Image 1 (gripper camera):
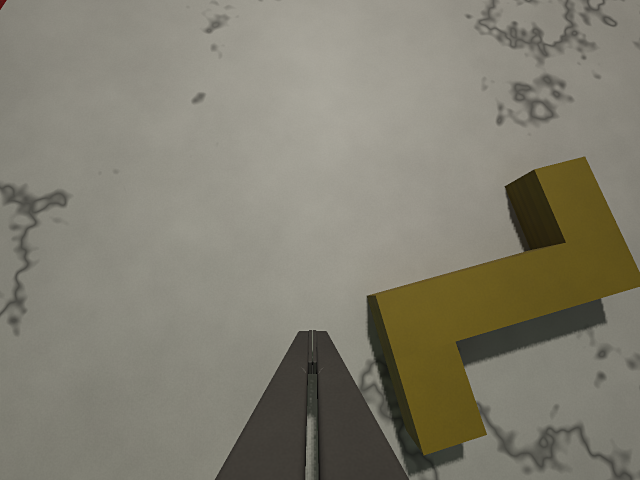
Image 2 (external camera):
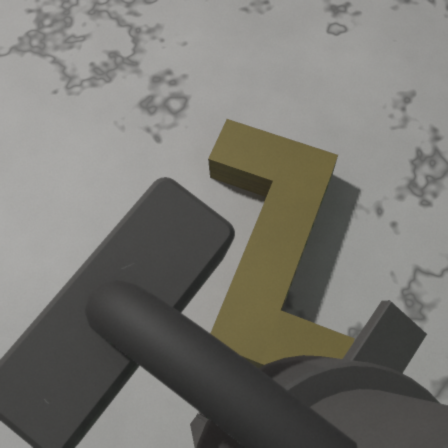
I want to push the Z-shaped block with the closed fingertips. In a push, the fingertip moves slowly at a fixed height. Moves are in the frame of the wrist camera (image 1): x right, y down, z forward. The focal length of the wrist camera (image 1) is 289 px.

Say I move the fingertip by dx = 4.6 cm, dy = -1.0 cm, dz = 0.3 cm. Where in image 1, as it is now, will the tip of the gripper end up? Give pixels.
[408, 313]

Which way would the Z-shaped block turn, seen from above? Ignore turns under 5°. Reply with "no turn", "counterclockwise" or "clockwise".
no turn
